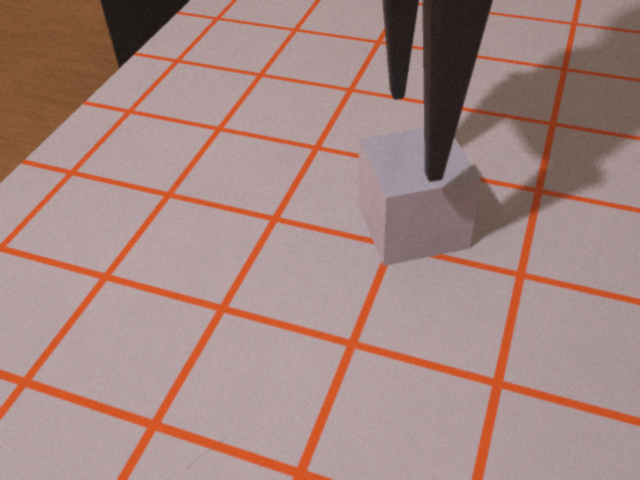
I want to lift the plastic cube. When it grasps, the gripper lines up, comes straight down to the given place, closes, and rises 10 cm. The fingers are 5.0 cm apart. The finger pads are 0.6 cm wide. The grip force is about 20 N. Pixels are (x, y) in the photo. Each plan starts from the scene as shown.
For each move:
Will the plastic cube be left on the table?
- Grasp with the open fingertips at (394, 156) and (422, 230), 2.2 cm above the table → No
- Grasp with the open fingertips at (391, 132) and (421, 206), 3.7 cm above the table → No
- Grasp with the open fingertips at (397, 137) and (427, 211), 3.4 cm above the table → No
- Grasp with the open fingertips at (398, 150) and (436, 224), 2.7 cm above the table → No
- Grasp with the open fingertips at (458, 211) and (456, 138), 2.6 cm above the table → Yes
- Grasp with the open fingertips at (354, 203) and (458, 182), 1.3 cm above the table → No
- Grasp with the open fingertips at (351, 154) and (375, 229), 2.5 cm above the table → Yes
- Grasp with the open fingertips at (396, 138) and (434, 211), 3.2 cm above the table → No
